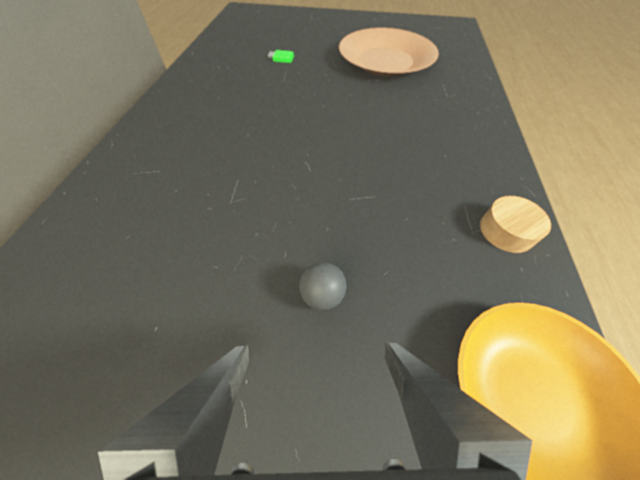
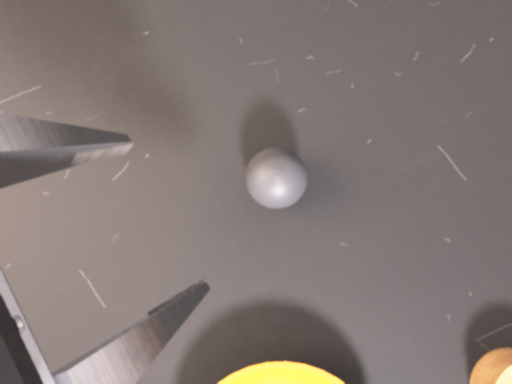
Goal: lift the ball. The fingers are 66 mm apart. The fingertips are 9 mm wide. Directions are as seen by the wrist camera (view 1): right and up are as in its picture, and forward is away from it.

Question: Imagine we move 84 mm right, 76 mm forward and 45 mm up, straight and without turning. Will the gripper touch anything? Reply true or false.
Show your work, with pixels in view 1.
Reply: Path of the gripper's tip: (317, 351) to (428, 252)
Height above the table: 67 mm to 29 mm
Nothing is in the way.
Answer: false

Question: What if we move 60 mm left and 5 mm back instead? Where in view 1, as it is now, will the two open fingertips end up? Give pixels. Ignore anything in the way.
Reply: (116, 357) and (258, 354)

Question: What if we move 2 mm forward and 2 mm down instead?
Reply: (249, 356) and (383, 353)

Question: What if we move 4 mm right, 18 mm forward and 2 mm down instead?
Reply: (264, 344) and (384, 341)

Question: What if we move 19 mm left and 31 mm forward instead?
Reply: (230, 331) and (340, 329)

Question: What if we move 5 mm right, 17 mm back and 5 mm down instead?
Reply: (250, 381) and (406, 378)

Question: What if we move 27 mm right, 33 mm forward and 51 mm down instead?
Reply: (308, 414) and (416, 412)

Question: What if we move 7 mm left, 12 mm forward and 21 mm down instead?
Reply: (241, 384) and (366, 381)

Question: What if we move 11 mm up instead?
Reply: (248, 330) and (384, 328)
